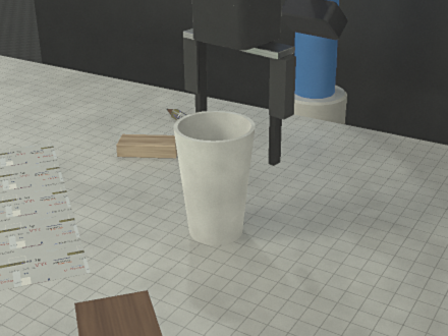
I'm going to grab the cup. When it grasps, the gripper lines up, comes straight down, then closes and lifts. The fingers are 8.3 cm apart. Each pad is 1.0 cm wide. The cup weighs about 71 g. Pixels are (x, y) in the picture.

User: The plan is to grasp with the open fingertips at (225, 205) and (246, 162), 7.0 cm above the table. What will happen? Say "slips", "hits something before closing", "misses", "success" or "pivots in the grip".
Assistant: hits something before closing
